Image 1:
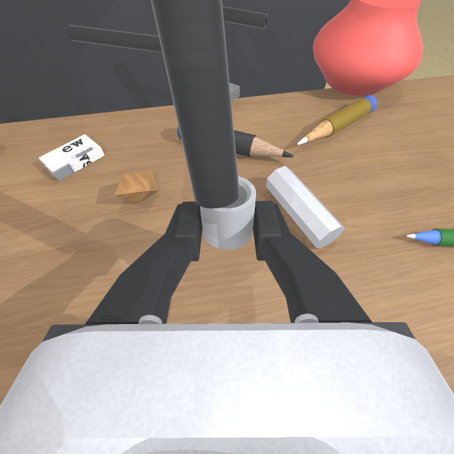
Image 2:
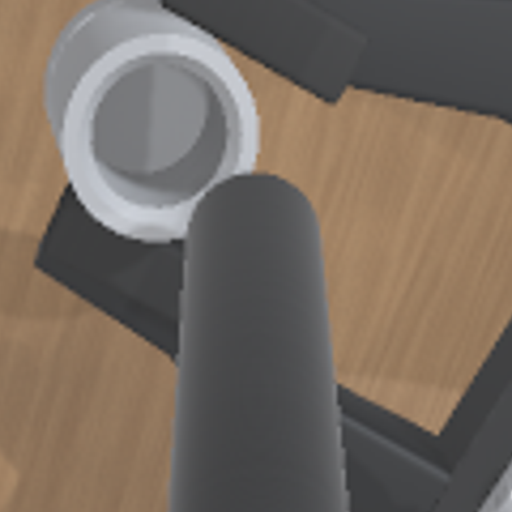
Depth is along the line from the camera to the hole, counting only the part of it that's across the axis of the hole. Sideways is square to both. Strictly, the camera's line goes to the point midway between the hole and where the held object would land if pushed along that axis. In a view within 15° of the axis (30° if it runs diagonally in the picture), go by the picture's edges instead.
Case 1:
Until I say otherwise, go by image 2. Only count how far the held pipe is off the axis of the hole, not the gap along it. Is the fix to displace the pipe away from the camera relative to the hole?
No
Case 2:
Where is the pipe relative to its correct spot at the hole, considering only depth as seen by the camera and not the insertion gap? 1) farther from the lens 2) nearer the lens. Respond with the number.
1
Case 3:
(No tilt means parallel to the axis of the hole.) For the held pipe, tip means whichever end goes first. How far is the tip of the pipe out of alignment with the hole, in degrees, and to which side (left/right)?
9 degrees, right
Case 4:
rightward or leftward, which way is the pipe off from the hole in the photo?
rightward
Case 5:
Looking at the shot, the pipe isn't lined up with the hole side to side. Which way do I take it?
Left
